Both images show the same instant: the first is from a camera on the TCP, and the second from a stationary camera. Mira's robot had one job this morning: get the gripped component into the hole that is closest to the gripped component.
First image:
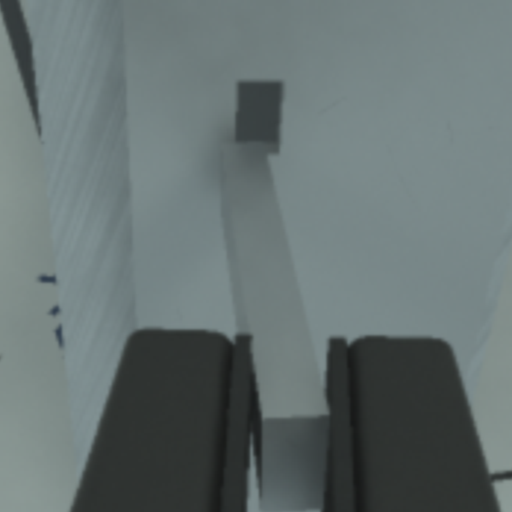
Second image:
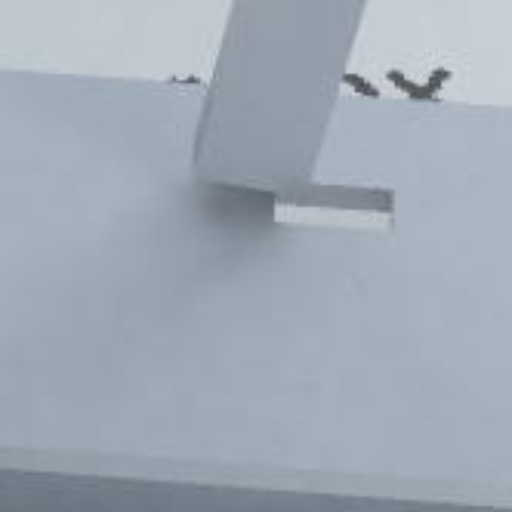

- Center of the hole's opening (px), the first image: (259,118)
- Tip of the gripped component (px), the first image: (242,179)
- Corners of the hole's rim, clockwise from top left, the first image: (237,80), (284,80), (279,154), (234,154)
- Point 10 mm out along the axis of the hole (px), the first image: (265,161)
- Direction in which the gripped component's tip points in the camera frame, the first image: [-0.10, -0.53, 0.84]
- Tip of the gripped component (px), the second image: (249,168)
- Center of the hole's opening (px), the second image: (334,205)
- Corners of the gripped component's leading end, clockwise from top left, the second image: (194,137), (305,159), (305,198), (192,176)
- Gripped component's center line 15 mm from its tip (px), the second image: (287,39)
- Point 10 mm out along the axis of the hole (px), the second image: (343,119)
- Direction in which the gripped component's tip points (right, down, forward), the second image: [-0.19, 0.66, 0.73]
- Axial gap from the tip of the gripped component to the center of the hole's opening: 2.0 mm
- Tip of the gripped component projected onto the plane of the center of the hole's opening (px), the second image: (248,185)
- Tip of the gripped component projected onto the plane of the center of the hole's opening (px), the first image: (241,171)
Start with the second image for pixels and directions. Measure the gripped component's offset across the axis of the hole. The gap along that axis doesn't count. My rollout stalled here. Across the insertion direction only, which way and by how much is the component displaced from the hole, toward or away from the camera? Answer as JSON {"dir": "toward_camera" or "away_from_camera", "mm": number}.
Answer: {"dir": "away_from_camera", "mm": 1.9}
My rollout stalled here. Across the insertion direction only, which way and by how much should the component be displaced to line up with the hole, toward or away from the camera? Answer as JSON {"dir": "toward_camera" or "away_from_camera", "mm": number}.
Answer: {"dir": "toward_camera", "mm": 1.9}
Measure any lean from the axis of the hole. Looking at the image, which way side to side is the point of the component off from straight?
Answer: Left
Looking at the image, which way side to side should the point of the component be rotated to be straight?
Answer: Right
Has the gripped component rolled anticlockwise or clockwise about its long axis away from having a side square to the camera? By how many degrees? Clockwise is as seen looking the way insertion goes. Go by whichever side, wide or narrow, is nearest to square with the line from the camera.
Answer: Anticlockwise, 9°
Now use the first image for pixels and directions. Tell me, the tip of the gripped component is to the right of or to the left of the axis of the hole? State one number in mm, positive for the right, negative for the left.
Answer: -3.3
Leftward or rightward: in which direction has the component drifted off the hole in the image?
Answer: Leftward
